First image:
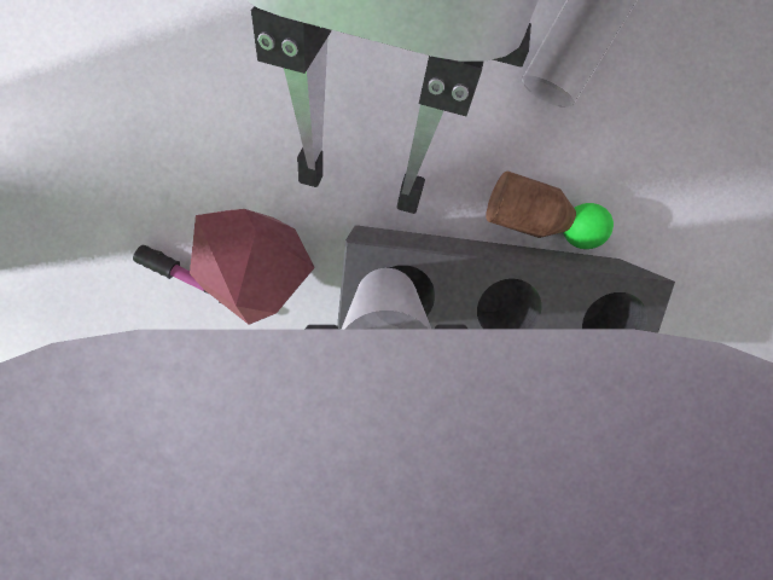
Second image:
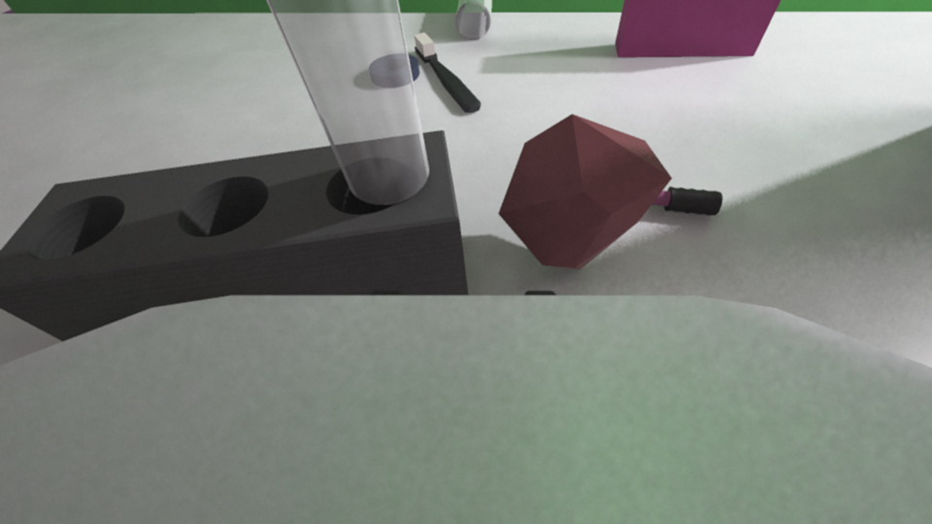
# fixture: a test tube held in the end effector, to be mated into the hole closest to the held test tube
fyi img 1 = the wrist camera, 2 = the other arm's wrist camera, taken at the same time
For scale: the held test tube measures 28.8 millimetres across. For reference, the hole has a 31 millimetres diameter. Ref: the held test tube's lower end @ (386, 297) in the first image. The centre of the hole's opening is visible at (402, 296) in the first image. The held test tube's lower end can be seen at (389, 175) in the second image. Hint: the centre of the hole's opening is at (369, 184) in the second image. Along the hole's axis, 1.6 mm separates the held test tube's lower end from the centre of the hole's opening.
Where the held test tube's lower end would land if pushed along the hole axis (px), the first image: (386, 296)
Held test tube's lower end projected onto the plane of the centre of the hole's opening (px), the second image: (390, 179)
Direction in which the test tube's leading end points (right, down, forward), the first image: [0.00, -0.17, 0.98]
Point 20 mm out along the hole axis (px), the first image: (403, 310)
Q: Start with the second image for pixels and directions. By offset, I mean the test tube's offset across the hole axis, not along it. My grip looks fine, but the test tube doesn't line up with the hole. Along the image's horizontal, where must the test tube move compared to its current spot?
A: To the left of it.
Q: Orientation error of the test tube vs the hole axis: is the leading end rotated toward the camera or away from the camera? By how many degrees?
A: Away, 6°
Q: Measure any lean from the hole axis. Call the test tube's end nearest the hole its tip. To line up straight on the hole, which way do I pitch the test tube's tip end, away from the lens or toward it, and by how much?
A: Toward the lens, 6°
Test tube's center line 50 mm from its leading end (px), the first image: (386, 324)
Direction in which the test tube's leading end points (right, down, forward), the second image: [0.06, 0.54, 0.84]
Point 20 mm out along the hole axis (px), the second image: (352, 135)
